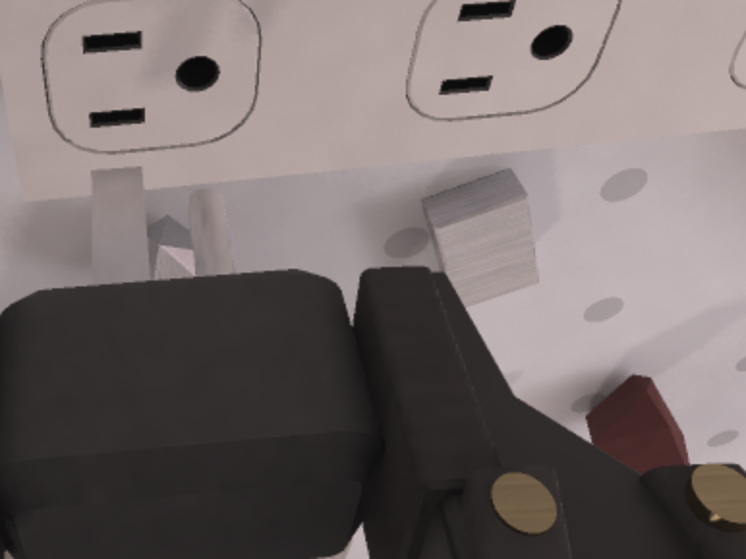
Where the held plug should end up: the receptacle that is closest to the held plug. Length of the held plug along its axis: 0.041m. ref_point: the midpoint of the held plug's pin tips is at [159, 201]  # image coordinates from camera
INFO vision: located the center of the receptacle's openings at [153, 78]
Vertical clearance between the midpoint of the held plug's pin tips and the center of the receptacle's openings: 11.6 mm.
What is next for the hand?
Tilt the held plug's tail end 3 degrees right, pivoting on its tip. Shift the held plug 2.0 mm right and 11.1 mm closer to the camera. Then slide it straight in.
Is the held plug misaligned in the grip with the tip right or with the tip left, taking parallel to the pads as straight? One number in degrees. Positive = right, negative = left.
-3
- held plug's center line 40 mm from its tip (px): [189, 519]
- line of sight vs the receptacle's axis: 39 degrees
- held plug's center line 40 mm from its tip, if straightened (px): [212, 513]
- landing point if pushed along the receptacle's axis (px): [149, 141]
